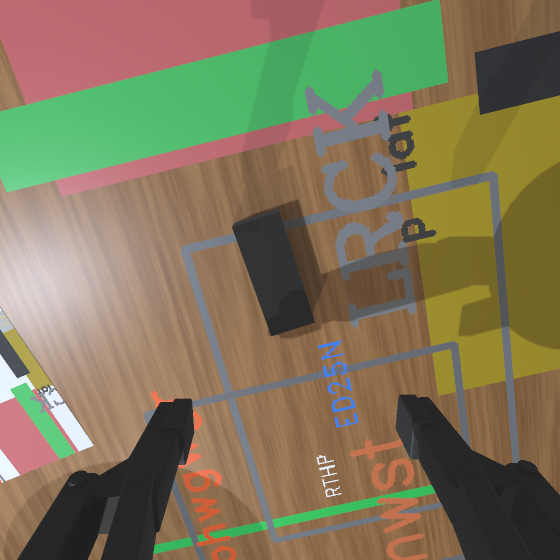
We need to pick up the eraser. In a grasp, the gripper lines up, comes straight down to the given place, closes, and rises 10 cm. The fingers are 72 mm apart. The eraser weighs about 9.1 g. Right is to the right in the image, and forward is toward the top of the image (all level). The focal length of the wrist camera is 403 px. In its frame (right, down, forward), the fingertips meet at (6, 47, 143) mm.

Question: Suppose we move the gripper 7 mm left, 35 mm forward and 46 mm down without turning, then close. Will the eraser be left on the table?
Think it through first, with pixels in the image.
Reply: Open fingertips: (190, 283) and (355, 282)
Their height above the table: 5 mm
Way in: clear.
The fingers overlap it by 6 mm from their tips.
Width at the pads: 24 mm
Once gripped, the pads press on it head-on.
Weight: about 9.1 g
Center of mass: (274, 273), 5 mm horizontally from the middle of where it's gripped
The pads can hold that.
Answer: No
